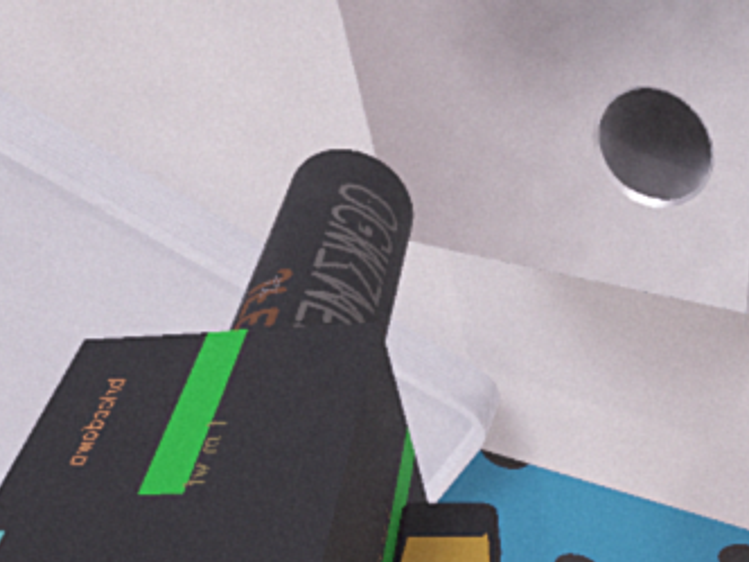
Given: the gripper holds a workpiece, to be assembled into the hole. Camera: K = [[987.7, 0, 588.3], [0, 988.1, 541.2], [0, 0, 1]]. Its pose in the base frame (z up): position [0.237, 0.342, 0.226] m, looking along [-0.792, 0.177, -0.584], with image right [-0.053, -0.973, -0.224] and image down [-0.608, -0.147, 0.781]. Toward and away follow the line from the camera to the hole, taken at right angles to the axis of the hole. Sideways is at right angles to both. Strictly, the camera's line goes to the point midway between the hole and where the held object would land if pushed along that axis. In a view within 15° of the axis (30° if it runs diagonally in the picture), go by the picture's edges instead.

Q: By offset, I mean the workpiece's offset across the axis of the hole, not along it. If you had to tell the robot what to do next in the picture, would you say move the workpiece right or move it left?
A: I'd say move it right.
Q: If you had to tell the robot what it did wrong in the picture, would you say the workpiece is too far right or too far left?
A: I'd say it's too far left.
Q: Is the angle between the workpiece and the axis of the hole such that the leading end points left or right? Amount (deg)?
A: 14.1° left
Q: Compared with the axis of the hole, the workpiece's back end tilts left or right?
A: Right
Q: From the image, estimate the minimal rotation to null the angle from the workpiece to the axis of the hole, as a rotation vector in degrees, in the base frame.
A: [-22, -5, 1]
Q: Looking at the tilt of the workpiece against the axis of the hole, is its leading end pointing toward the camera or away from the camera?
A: Away
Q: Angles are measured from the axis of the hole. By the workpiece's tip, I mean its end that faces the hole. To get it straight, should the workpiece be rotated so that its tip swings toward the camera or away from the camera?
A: Toward the camera
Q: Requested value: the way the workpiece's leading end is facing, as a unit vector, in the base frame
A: [-0.09, 0.23, -0.97]
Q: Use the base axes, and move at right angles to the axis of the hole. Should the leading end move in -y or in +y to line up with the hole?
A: -y
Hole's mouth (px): (652, 149)
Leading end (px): (351, 208)
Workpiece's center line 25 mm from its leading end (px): (318, 312)
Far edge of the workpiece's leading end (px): (327, 253)
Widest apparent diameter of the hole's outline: 122 px
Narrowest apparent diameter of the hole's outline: 102 px
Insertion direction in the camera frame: [0.38, -0.75, 0.55]
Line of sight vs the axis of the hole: 36.3°
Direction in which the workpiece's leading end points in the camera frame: [0.00, -0.74, 0.68]
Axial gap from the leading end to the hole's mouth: 29.1 mm
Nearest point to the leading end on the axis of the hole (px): (576, 266)
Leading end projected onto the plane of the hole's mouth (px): (446, 102)
